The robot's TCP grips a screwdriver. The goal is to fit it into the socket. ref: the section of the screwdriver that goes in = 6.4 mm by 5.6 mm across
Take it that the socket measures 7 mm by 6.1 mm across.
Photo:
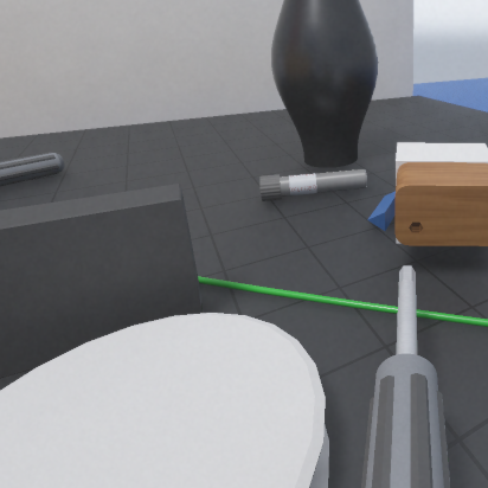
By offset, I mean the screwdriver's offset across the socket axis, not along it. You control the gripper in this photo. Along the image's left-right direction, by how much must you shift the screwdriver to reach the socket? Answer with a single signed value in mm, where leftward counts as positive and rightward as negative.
-4 mm
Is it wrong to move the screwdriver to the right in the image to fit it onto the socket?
No
